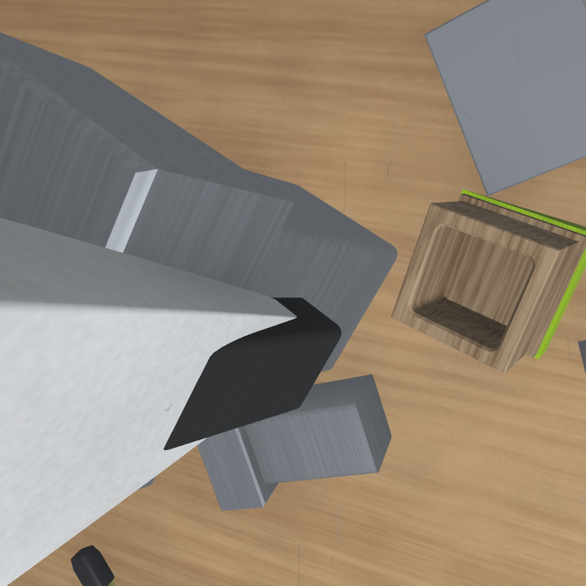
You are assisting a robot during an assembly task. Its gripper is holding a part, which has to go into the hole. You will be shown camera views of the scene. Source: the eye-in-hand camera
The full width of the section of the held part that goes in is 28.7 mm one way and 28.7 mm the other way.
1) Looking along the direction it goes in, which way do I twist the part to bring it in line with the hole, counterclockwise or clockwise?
Twist it 9° counterclockwise.

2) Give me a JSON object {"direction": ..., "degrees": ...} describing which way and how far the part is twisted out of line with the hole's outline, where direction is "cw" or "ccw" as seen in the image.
{"direction": "cw", "degrees": 9}

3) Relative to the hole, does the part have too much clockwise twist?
Yes.

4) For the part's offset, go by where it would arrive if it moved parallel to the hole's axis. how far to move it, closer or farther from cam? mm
closer, 2.8 mm

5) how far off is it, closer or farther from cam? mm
farther, 2.8 mm

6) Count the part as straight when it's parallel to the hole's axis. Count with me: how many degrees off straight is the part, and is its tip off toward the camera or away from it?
5 degrees, away from the camera.

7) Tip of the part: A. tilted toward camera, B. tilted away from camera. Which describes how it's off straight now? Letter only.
B

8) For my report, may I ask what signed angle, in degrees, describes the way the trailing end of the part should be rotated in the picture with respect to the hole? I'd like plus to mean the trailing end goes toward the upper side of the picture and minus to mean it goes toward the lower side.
-8°

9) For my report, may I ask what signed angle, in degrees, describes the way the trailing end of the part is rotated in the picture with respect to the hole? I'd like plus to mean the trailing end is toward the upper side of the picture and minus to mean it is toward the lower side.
+8°

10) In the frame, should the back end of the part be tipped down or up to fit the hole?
down

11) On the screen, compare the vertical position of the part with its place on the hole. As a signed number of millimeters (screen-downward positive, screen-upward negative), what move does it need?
+14.3 mm

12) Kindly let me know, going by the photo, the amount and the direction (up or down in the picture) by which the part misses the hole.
Up, 14.3 mm

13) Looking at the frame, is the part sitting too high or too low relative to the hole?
Too high
